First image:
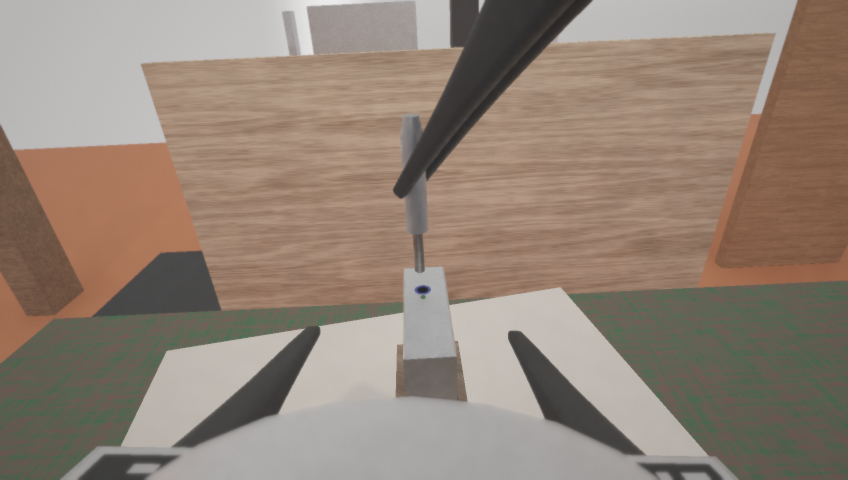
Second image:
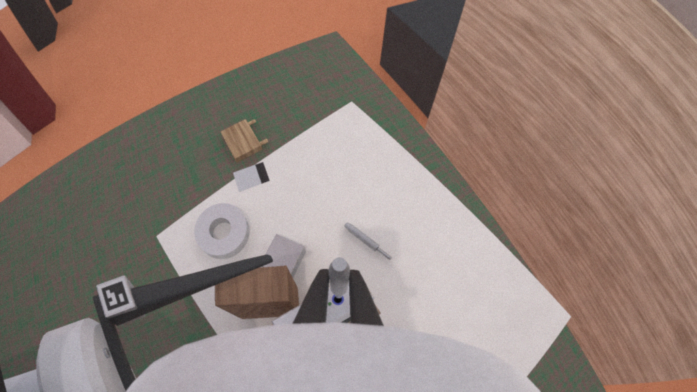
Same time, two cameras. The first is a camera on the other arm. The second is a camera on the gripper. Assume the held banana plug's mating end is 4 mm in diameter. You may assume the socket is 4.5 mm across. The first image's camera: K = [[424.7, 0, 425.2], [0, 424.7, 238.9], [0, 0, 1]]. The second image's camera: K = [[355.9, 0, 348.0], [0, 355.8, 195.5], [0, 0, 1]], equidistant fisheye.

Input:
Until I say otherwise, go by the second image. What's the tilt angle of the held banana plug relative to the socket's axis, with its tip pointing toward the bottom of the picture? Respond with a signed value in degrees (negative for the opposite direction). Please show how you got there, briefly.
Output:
Tip at (338, 294)
50 mm back along its center line: (339, 270)
If it were straight, that would be at (339, 270)
The difference has a component of 0.0 px toward the top of the picture
At about 2.53 px/mm, that's 0.0 / 2.53 = 0.0 mm
Its top leans asin(0.0 / 50) = 0° that way
Answer: 0
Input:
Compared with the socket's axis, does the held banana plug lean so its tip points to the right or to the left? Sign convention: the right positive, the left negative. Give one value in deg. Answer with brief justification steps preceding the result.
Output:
Tip at (338, 294)
50 mm back along its center line: (339, 270)
If it were straight, that would be at (339, 270)
The difference has a component of 0.0 px to the right
At about 2.63 px/mm, that's 0.0 / 2.63 = 0.0 mm
Its top leans asin(0.0 / 50) = 0° that way
Answer: 0
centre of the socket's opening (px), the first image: (422, 289)
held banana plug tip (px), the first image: (419, 271)
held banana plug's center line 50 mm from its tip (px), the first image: (412, 143)
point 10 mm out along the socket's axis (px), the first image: (421, 268)
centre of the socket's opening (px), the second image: (337, 299)
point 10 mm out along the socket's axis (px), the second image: (337, 295)
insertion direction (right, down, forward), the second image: [-0.03, 0.45, 0.89]
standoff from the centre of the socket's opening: 8.0 mm
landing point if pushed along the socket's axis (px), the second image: (338, 297)
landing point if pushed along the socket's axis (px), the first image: (420, 288)
